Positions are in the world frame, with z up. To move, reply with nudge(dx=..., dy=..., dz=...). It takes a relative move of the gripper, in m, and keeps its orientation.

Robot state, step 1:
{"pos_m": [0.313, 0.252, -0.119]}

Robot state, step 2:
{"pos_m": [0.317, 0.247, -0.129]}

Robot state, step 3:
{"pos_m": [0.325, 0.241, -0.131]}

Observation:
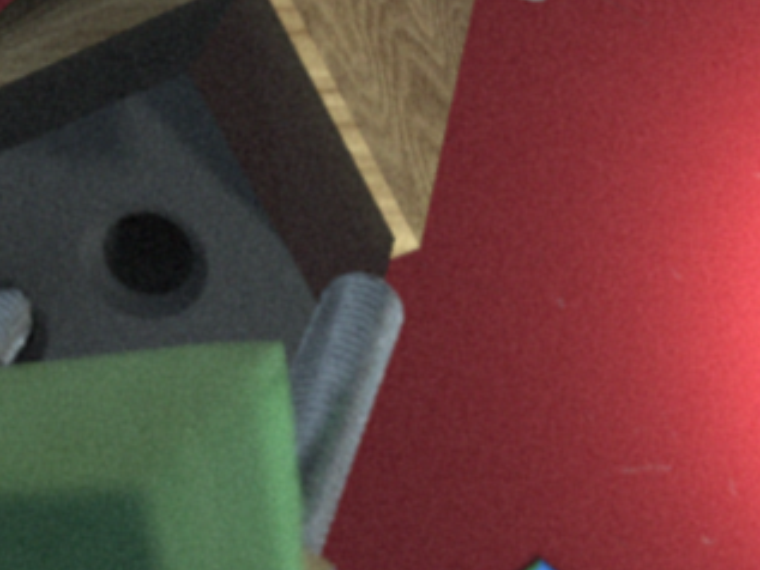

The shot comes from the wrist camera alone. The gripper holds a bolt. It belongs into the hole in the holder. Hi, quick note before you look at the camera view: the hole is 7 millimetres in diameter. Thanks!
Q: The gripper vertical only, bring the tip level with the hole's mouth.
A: nudge(dx=0.000, dy=0.000, dz=-0.004)
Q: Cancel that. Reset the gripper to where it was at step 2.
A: nudge(dx=-0.008, dy=0.006, dz=0.002)
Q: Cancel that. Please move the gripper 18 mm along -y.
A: nudge(dx=0.000, dy=-0.018, dz=0.000)
